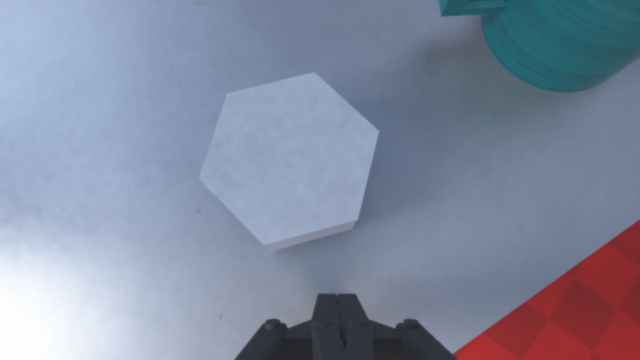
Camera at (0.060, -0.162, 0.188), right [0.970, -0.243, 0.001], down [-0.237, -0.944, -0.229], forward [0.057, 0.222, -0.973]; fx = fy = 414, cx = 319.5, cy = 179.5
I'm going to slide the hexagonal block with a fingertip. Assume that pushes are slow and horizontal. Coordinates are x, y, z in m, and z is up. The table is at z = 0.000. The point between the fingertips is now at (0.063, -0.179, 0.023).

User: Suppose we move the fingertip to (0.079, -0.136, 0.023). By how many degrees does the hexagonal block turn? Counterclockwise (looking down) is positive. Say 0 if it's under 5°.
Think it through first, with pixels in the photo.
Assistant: The push goes from (336, 319) to (350, 200).
In the photo, it goes mostly up.
The center of mass is at (292, 165). Projected to the push's height, it's at (291, 160).
The push's line passes right of the center of mass.
Pushing up, right of the center of mass, turns it counterclockwise.
Answer: 19

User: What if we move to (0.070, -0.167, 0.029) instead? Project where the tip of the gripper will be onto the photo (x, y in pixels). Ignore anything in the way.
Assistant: (349, 282)

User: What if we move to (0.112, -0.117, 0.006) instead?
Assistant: (405, 152)
